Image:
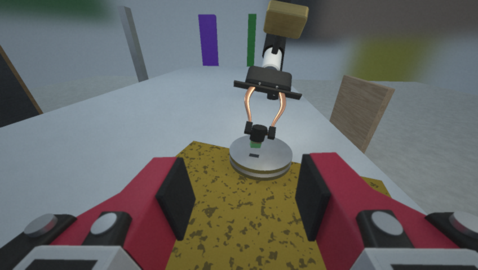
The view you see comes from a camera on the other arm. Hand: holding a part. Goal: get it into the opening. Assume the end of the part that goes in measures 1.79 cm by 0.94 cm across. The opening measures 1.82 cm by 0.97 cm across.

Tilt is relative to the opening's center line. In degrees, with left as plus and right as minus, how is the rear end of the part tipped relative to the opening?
-9°
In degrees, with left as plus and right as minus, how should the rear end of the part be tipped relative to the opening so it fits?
+9°
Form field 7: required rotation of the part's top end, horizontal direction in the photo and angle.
Left, 9°
